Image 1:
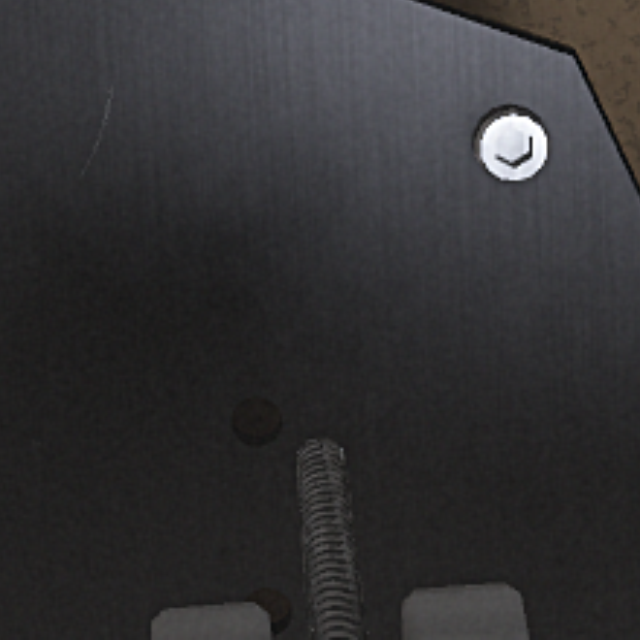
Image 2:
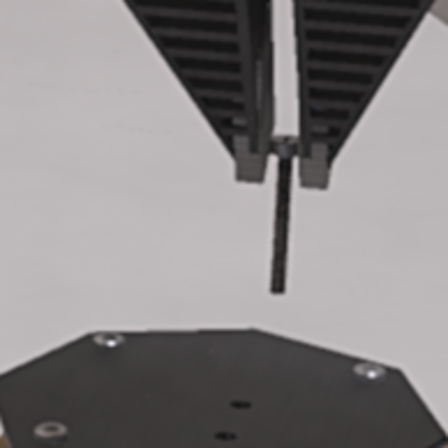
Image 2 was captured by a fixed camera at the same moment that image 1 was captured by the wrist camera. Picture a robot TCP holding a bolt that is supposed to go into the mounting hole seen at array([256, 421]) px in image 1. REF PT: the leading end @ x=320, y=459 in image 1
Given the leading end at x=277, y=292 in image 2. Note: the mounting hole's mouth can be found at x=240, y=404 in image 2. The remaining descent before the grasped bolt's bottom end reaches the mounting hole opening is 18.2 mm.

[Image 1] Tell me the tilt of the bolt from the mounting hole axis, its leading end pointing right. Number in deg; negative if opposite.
0
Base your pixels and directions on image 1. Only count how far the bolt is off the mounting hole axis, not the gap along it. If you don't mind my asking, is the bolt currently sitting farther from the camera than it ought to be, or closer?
closer
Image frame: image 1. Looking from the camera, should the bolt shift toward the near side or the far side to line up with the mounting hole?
Far side
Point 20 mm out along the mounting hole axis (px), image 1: x=259, y=587
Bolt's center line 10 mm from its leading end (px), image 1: x=329, y=555
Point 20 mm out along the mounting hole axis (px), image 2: x=247, y=292
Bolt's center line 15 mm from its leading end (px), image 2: x=282, y=208
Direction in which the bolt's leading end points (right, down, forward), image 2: [-0.04, 0.96, 0.27]
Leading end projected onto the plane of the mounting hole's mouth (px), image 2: x=271, y=393
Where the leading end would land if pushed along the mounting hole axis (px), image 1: x=308, y=329
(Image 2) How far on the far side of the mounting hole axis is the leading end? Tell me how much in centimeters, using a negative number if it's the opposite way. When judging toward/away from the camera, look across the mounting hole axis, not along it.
0.60
